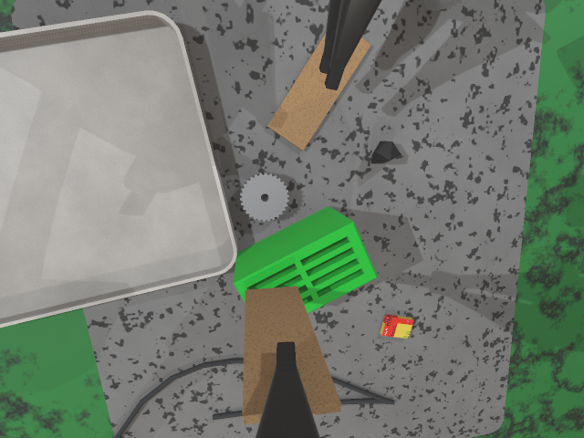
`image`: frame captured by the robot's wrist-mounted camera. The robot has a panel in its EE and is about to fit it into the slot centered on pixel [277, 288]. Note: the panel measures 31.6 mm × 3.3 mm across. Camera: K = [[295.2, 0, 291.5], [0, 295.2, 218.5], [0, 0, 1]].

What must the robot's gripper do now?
Roll the panel 25° counterclockwise, as seen from its tail end. Move the panel 4 mm right. Then slide it straight in.
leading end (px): (271, 290)
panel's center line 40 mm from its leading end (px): (277, 326)
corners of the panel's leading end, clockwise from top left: (245, 289), (297, 285), (297, 290), (245, 294)
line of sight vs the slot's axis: 26°
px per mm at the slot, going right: 1.6
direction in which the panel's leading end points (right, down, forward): [-0.14, -0.21, 0.97]
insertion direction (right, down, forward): [-0.14, -0.21, 0.97]
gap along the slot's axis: 0 mm
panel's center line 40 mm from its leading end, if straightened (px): (277, 326)
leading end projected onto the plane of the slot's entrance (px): (271, 290)
